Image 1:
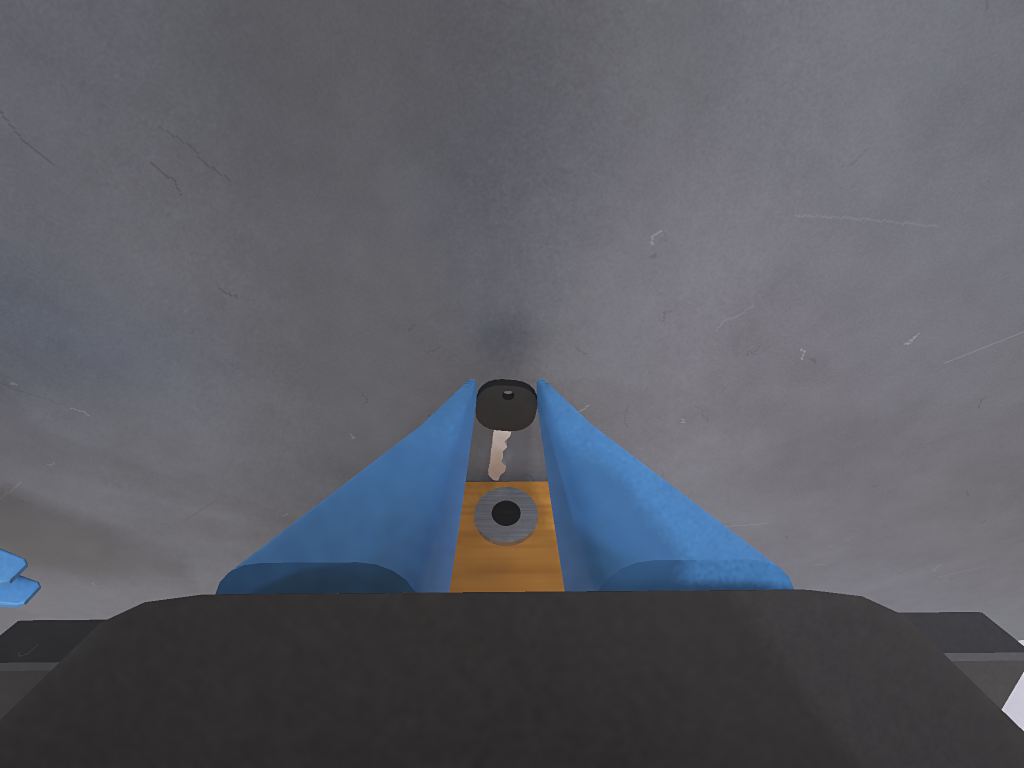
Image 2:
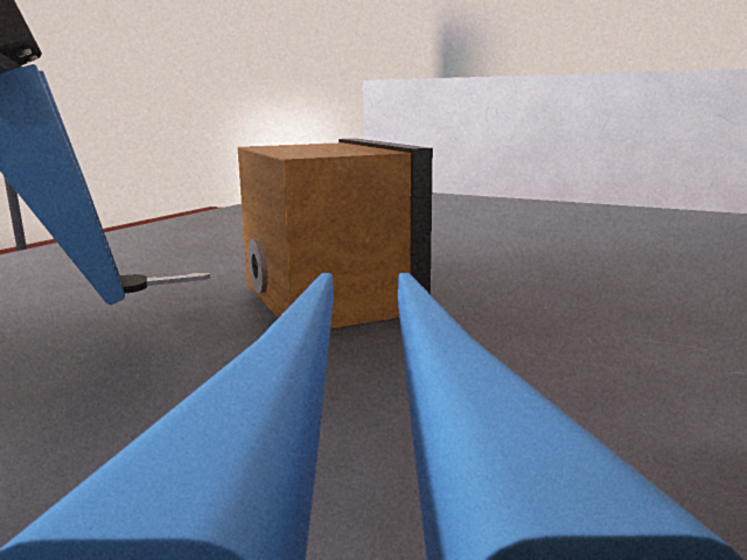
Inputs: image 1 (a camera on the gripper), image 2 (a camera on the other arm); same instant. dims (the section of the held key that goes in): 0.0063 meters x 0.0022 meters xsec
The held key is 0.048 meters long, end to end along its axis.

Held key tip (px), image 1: [495, 478]
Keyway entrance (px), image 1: [506, 513]
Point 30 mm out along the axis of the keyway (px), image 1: [506, 466]
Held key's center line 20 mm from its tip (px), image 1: [500, 442]
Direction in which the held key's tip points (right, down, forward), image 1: [-0.12, 0.78, 0.62]
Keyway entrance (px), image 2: [254, 266]
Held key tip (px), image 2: [210, 275]
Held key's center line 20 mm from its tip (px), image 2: [165, 280]
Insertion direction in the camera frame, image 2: [0.91, -0.13, 0.39]
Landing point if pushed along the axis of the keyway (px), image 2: [256, 269]
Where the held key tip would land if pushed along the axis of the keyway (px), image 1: [496, 511]

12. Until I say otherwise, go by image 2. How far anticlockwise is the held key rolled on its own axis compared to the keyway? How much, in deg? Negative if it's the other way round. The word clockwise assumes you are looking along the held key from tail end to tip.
0

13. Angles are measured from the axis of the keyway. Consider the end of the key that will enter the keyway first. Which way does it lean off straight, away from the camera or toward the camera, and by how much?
Toward the camera, 6°

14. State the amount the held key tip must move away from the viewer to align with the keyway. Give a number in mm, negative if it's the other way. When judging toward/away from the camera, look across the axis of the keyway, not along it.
4

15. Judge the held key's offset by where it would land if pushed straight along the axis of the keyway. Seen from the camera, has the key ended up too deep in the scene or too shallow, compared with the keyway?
Too shallow
